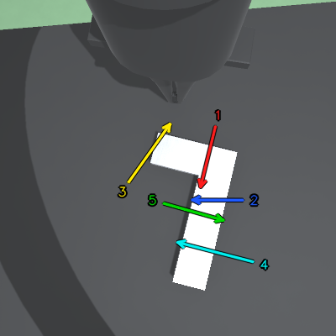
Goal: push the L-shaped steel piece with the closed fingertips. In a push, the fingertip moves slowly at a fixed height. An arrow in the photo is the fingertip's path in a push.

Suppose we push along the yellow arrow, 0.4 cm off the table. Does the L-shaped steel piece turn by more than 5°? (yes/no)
yes
